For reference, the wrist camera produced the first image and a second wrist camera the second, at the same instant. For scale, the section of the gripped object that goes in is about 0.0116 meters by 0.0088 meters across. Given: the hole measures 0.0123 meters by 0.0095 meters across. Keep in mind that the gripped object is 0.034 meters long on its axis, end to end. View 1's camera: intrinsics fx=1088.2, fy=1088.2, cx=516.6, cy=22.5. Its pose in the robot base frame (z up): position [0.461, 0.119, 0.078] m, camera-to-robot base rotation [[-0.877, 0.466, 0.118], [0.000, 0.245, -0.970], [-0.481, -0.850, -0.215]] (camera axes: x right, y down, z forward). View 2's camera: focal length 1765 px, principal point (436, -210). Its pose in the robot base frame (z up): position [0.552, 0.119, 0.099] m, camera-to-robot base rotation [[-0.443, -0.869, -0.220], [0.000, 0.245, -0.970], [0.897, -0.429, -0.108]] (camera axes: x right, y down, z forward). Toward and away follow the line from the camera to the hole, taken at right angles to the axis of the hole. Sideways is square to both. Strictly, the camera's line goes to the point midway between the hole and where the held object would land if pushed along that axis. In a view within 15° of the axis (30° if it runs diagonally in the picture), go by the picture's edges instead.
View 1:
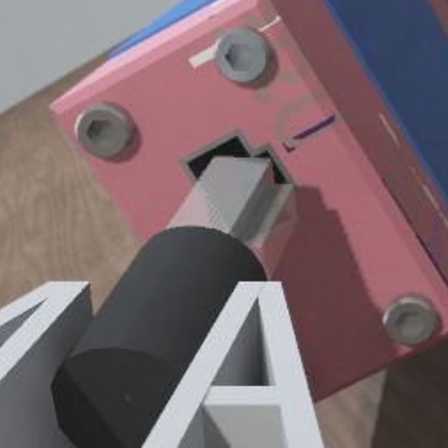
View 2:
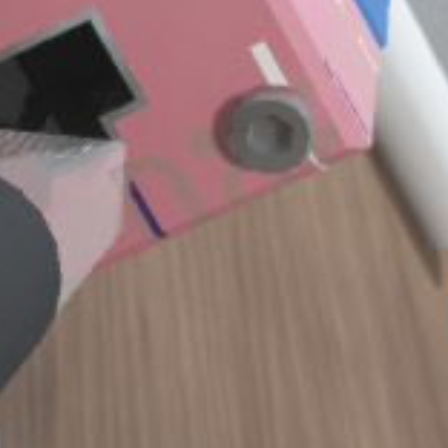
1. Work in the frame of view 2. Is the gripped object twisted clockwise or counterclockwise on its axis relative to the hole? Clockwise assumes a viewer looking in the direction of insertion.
clockwise
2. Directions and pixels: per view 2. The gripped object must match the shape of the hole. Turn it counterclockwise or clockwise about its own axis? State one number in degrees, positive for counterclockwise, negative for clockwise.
28.7
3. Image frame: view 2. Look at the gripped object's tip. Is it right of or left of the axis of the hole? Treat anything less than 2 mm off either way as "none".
right
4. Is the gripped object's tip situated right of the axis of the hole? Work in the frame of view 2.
yes
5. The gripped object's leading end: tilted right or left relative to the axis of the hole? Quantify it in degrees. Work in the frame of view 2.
9.6° right
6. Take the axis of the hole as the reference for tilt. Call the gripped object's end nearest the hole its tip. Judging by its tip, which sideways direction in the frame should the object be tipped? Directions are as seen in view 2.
Left
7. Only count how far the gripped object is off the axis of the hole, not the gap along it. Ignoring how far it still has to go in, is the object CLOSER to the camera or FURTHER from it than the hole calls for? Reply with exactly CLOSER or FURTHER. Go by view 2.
FURTHER
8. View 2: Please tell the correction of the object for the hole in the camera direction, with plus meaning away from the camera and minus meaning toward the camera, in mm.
-2.0 mm
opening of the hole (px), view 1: (238, 190)
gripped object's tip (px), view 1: (248, 200)
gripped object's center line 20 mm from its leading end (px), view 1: (186, 309)
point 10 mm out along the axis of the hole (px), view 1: (216, 225)
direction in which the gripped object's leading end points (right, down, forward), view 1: [0.08, -0.38, 0.92]
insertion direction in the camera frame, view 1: [0.00, -0.24, 0.97]
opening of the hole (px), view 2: (42, 93)
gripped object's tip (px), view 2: (46, 176)
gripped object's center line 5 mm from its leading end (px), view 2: (20, 203)
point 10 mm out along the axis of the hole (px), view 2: (11, 151)
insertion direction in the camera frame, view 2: [0.00, -0.24, 0.97]
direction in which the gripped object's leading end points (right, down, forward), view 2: [0.14, -0.16, 0.98]
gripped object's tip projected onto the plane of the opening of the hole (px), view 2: (67, 131)
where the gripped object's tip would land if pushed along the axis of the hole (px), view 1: (263, 176)
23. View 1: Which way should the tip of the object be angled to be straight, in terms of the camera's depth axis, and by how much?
Away from the camera, 9.6°
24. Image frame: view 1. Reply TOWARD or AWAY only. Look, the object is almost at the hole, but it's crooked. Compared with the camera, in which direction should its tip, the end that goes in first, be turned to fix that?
AWAY
